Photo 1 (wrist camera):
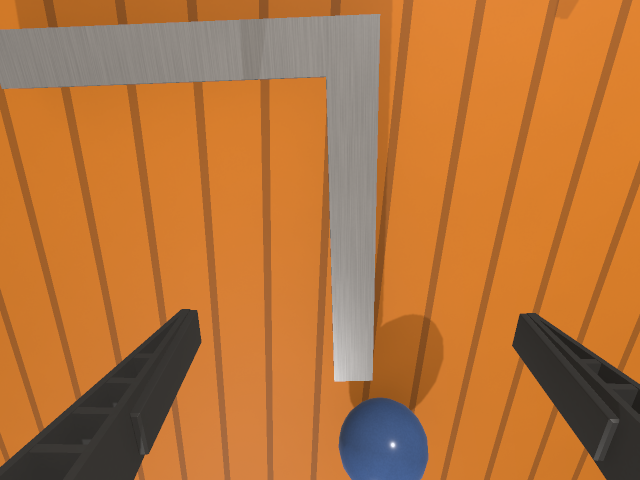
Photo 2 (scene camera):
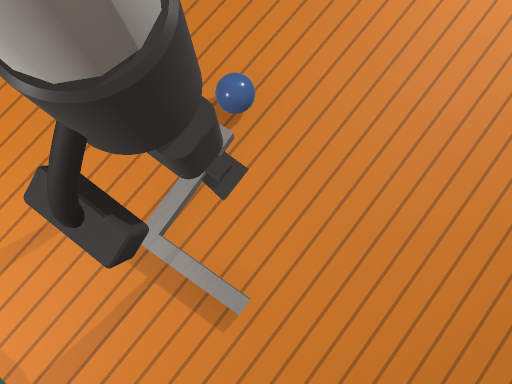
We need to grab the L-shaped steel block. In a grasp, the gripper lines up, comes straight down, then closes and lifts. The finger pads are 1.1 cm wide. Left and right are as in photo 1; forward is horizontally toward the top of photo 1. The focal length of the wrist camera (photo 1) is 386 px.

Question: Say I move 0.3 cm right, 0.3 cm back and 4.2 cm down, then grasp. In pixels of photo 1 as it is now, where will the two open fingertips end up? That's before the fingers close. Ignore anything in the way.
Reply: (241, 269) and (471, 271)

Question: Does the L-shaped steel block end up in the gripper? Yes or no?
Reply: No

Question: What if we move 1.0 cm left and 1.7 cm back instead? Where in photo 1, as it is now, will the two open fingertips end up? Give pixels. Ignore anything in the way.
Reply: (172, 372) and (469, 376)

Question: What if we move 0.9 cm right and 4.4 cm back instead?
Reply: (245, 440) and (517, 444)
